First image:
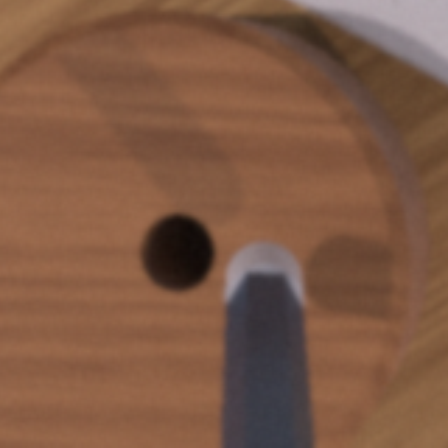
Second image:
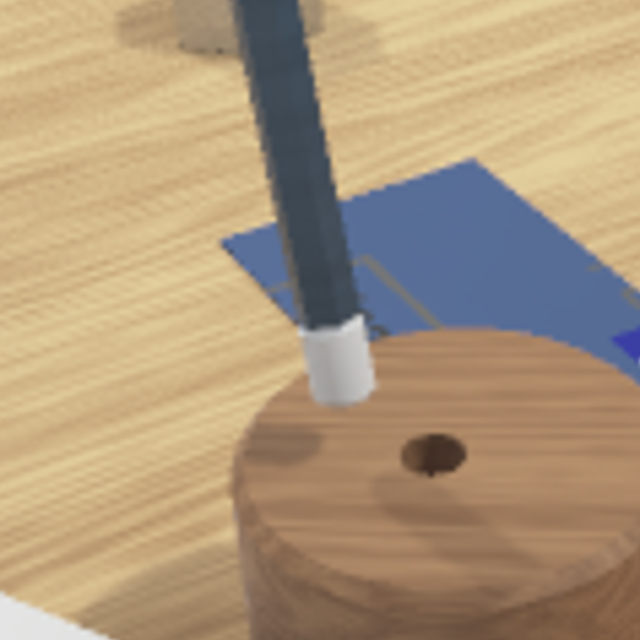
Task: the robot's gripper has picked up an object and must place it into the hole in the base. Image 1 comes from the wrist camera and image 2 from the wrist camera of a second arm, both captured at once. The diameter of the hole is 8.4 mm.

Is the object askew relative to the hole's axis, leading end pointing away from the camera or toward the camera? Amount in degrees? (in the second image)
Toward, 11 deg
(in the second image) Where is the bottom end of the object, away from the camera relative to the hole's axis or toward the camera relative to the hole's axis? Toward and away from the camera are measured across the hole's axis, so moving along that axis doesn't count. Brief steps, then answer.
Leading end at (345, 397), hole at (433, 454)
Gap along the axis ≈ 7.4 mm
Pushed straight in, it lands at (350, 446)
Its miss has a component of 15.1 px away from the camera
Scale that way ≈ 4.93 px/mm
Offset = 15.1 / 4.93 = 3.1 mm
Answer: Away
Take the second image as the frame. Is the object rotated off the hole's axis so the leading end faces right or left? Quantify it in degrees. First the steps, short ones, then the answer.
Leading end at (345, 397)
50 mm back along its center line: (264, 4)
If it were straight, that would be at (313, 28)
The difference has a component of 49.3 px left
At about 8.98 px/mm, that's 49.3 / 8.98 = 5.5 mm
Its back end leans asin(5.5 / 50) = 6° that way, so its leading end points right
Answer: Right, 6 deg
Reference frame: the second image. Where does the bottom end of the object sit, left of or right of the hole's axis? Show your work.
Leading end at (345, 397), hole at (433, 454)
Gap along the axis ≈ 7.4 mm
Pushed straight in, it lands at (350, 446)
Its miss has a component of 82.6 px left
Scale that way ≈ 8.06 px/mm
Offset = 82.6 / 8.06 = 10.2 mm
Answer: Left
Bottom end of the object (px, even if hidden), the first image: (263, 277)
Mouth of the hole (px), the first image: (177, 252)
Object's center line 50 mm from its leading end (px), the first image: (267, 438)
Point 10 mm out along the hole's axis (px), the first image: (162, 259)
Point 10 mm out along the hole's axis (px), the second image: (429, 389)
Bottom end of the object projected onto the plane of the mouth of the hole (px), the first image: (272, 271)
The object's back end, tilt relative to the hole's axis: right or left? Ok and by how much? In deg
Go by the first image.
Right, 8 deg
